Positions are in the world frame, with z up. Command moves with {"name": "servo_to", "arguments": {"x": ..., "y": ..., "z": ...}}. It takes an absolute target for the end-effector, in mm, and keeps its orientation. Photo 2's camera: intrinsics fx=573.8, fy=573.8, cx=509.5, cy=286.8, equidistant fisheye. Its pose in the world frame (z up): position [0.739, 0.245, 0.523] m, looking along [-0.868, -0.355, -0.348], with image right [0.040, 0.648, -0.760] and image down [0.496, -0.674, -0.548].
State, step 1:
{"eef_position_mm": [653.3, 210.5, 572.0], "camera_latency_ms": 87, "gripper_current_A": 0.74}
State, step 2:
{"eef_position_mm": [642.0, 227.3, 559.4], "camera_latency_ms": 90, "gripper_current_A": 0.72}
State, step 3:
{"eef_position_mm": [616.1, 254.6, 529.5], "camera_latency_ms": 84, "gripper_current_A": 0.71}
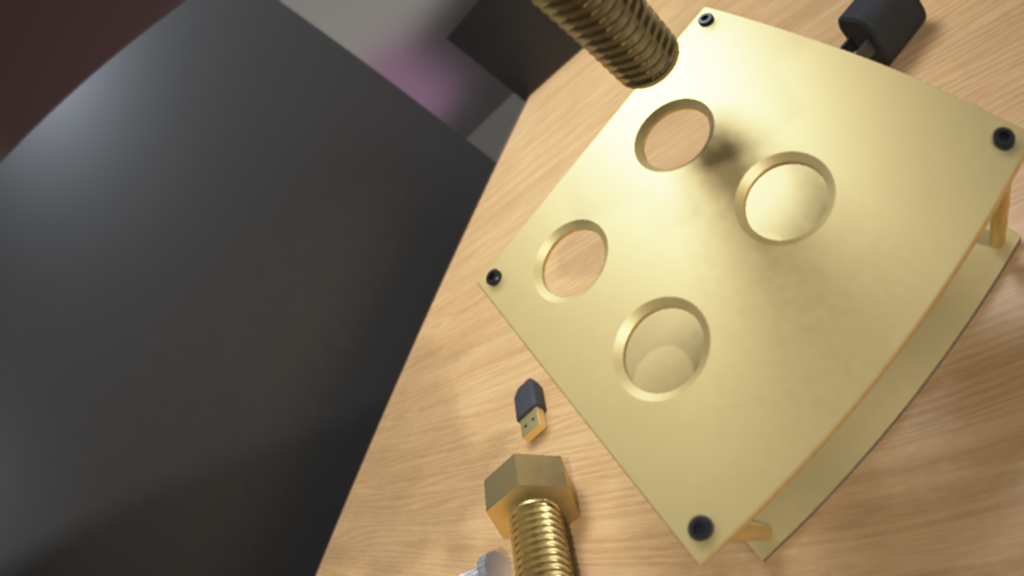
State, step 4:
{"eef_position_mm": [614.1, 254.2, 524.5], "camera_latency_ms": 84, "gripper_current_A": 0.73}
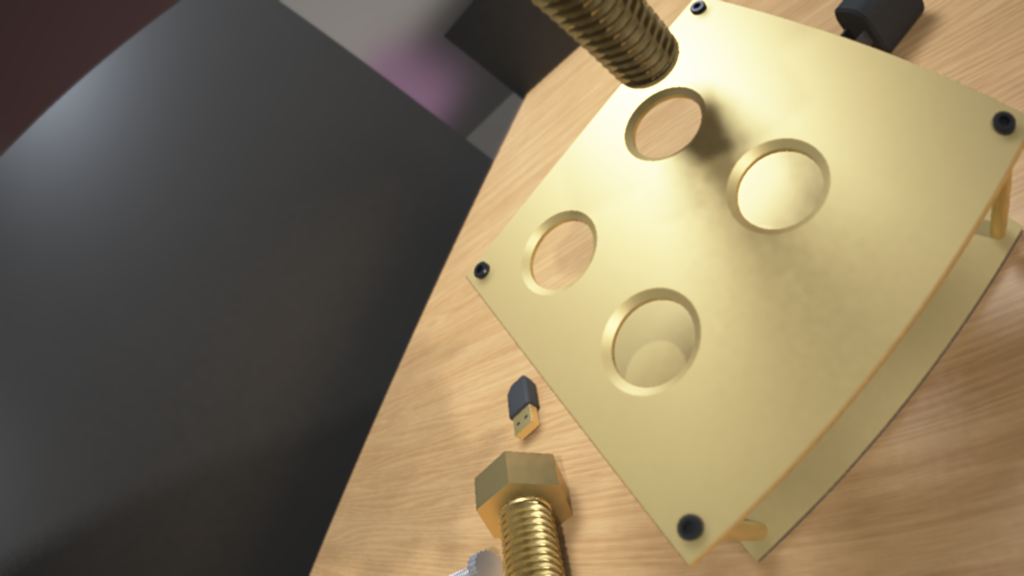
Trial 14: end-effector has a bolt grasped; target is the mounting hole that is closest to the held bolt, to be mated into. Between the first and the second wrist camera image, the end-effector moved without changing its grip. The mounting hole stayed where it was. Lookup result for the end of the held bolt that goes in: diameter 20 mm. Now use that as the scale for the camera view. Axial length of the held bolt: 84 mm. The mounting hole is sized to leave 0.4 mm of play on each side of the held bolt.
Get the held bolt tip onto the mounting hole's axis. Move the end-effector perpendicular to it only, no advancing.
{"name": "servo_to", "arguments": {"x": 623.7, "y": 245.6, "z": 521.4}}
